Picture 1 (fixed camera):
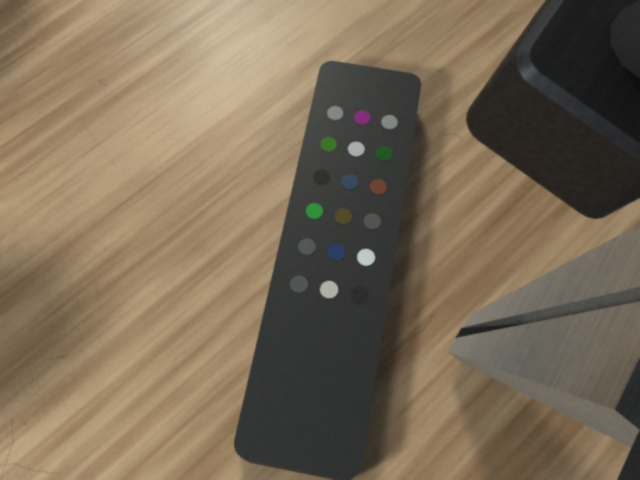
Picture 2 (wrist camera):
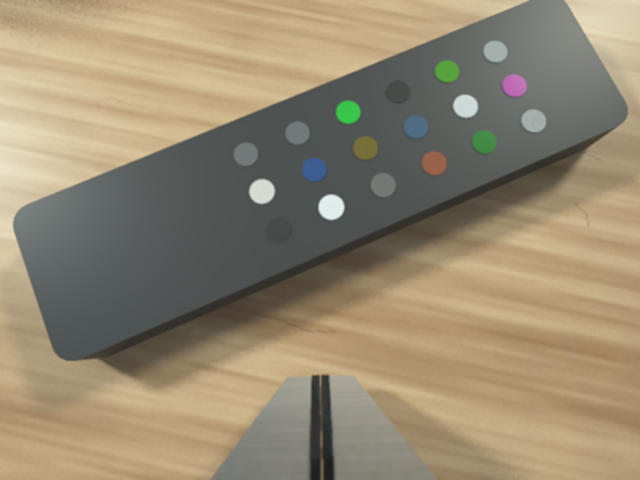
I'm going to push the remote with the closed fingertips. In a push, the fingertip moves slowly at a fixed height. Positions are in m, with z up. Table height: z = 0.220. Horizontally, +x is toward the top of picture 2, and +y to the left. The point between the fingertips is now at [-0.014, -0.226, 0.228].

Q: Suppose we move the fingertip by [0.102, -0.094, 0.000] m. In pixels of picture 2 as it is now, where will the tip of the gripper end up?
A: [615, 54]

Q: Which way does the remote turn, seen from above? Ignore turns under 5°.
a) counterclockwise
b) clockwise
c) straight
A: a
